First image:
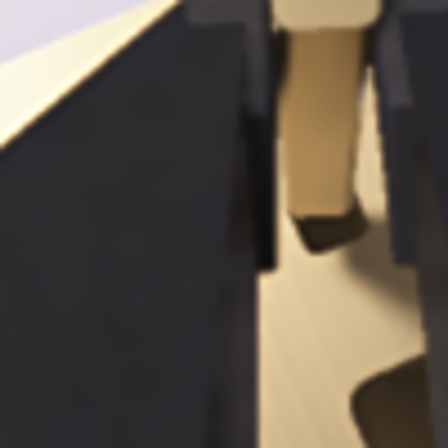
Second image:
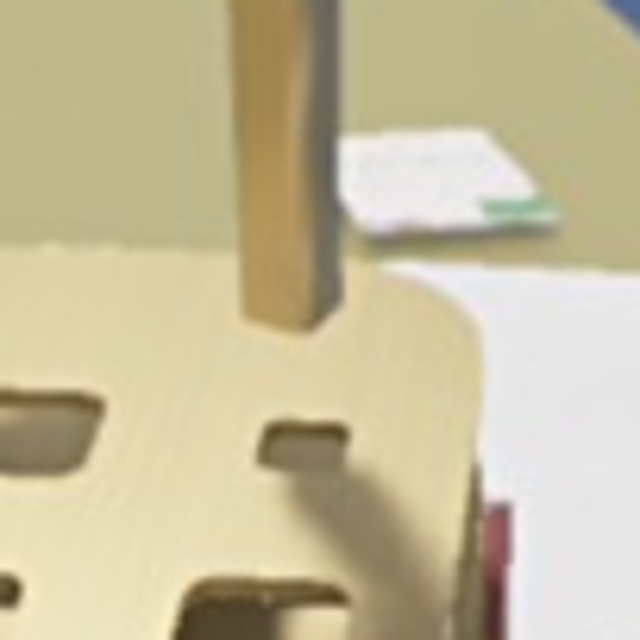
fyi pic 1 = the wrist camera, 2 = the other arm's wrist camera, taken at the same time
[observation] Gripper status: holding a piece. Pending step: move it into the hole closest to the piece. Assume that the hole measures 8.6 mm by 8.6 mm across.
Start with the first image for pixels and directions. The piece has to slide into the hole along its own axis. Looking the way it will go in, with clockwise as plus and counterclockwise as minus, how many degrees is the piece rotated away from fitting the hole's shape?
+21°
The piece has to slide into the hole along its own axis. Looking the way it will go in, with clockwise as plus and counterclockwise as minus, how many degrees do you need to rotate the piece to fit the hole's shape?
-21°
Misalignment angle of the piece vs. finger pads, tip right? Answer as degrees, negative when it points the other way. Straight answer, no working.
-2
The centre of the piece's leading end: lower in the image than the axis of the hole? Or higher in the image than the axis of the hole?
Higher
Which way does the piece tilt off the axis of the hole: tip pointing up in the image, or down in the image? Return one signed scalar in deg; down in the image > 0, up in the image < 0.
+1
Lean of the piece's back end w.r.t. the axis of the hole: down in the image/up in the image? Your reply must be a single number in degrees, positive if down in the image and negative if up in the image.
-1
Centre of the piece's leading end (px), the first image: (317, 182)
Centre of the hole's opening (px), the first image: (327, 214)
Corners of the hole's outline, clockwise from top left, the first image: (279, 196), (345, 167), (375, 231), (309, 261)
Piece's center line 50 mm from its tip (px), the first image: (322, 44)
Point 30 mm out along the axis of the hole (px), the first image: (325, 158)
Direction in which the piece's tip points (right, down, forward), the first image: [0.02, 0.31, 0.95]
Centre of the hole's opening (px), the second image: (303, 445)
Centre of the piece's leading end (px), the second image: (292, 309)
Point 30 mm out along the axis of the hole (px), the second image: (286, 156)
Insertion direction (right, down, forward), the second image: [0.03, 0.78, 0.62]
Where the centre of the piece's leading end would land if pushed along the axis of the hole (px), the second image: (299, 438)
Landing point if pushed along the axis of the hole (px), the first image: (319, 206)
